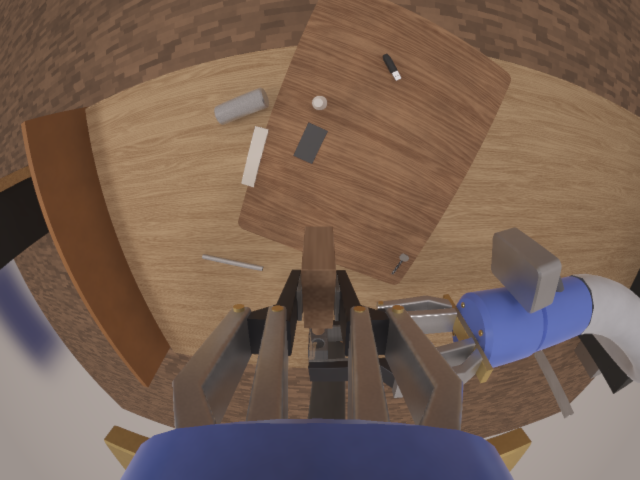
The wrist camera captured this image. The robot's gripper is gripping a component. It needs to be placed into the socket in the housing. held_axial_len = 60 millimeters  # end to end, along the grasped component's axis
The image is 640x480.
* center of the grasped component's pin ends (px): x=318, y=319
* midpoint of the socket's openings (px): x=318, y=333
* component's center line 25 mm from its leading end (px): x=318, y=293
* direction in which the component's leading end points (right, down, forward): [-0.01, 0.83, 0.56]
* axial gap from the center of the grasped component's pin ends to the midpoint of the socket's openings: 15.7 mm
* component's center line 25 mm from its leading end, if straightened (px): x=318, y=289
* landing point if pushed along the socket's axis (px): x=318, y=335
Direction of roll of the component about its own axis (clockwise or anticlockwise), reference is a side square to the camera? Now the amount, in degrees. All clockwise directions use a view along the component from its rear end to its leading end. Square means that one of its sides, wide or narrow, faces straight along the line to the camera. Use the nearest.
0°
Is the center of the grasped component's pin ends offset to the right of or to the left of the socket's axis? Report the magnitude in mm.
0.1 mm right
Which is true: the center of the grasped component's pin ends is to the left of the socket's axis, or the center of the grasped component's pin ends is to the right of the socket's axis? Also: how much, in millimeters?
0.1 mm right
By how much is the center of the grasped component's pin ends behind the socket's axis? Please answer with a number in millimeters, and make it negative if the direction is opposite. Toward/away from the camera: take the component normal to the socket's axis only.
-2.2
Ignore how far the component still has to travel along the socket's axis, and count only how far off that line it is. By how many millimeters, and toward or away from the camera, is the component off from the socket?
2.2 mm toward the camera.
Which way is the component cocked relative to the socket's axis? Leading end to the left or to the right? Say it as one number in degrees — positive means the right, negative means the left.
0
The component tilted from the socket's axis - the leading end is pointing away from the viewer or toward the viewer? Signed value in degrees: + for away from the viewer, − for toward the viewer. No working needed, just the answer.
9
